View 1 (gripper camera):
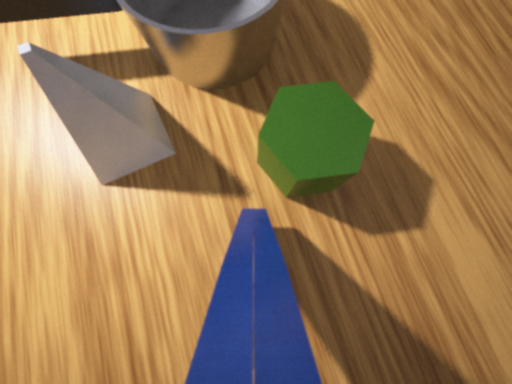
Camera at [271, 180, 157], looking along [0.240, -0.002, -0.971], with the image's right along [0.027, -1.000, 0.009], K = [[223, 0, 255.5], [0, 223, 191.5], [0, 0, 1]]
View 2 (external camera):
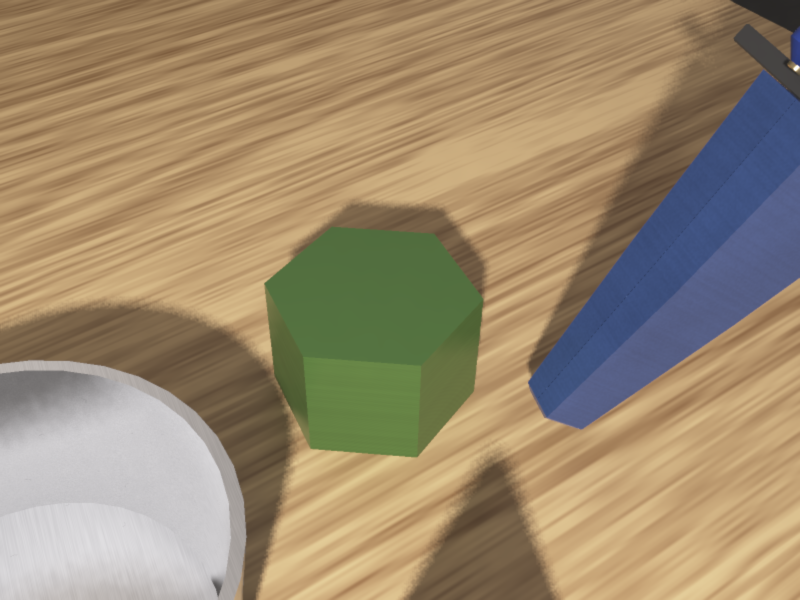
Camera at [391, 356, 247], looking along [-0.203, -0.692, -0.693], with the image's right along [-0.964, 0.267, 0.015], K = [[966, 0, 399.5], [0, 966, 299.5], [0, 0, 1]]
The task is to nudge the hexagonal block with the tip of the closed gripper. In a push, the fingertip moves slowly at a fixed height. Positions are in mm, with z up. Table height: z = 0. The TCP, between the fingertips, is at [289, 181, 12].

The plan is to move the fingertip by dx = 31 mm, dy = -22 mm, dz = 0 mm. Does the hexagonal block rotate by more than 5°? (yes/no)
no

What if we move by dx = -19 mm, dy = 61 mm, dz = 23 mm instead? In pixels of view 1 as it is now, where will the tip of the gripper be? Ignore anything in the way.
[136, 246]

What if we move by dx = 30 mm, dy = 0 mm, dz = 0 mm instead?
[255, 175]

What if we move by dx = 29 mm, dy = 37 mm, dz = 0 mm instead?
[200, 174]
